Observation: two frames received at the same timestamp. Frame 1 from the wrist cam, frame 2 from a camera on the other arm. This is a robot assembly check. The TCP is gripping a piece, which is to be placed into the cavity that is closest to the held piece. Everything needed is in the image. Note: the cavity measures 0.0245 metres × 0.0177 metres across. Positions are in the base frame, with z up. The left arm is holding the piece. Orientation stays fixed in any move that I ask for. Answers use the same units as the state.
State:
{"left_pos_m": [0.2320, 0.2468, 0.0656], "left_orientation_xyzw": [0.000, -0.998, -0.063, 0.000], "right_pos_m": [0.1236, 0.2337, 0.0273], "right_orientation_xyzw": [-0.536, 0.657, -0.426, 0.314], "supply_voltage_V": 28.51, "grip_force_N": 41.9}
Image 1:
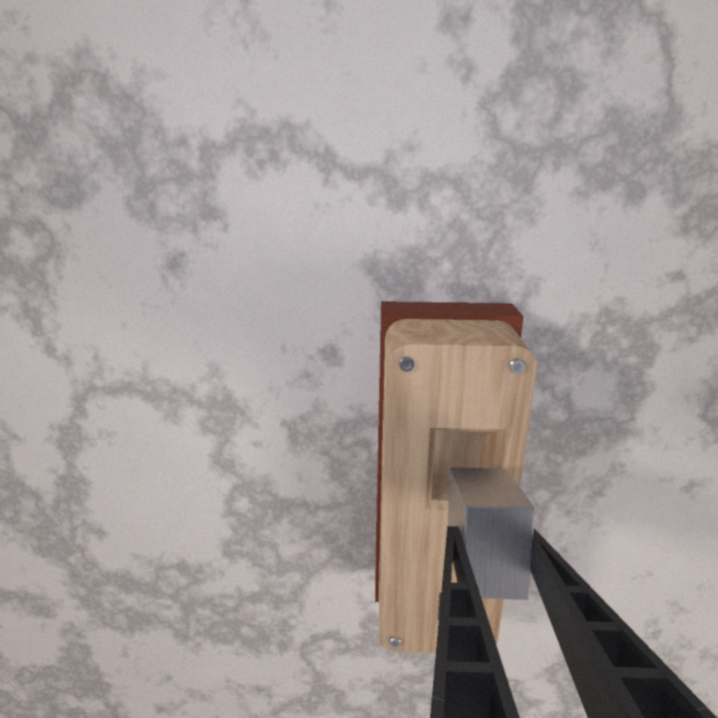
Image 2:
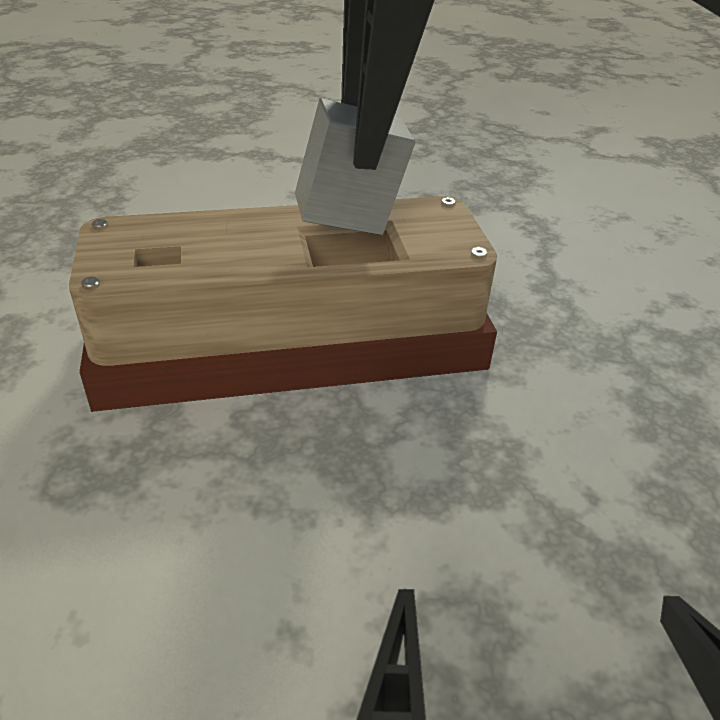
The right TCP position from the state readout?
[0.1236, 0.2337, 0.0273]

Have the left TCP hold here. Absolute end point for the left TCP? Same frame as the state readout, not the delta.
[0.2320, 0.2468, 0.0656]

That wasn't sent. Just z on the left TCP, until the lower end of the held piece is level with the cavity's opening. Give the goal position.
[0.2320, 0.2468, 0.0553]
